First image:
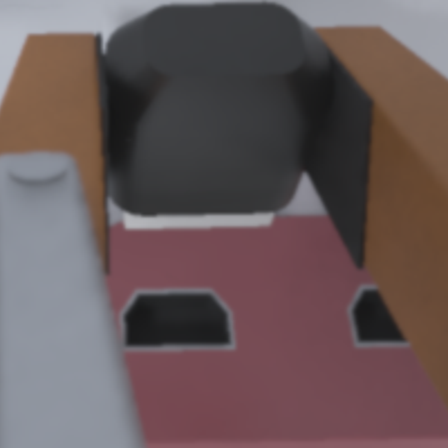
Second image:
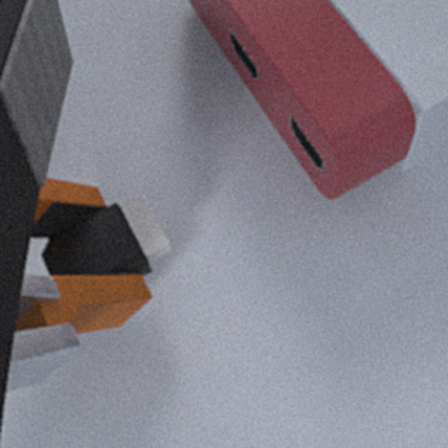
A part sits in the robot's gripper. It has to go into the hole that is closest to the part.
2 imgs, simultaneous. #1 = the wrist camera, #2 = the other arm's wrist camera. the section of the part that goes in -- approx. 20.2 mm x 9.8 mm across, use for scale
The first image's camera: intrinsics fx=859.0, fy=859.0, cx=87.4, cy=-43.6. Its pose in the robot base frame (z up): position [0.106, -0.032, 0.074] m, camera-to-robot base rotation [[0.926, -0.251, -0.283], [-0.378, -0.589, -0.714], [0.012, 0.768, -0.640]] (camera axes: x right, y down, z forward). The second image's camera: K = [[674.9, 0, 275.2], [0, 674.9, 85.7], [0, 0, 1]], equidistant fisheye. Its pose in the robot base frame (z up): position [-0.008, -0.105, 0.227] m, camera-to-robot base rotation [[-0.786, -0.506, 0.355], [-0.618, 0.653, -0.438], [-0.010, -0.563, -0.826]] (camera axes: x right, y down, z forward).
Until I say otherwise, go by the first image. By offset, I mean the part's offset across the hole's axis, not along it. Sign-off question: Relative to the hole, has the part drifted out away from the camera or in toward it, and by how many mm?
In toward the camera, 0.7 mm

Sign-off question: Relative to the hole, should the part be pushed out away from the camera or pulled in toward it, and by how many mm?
Out away from the camera, 0.7 mm
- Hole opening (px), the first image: [176, 319]
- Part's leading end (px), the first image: [193, 194]
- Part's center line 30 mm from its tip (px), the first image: [214, 85]
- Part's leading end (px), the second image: [158, 224]
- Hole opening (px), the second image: [306, 144]
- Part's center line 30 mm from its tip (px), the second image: [78, 264]
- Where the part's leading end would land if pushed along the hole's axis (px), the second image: [308, 146]
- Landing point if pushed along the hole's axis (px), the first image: [170, 321]
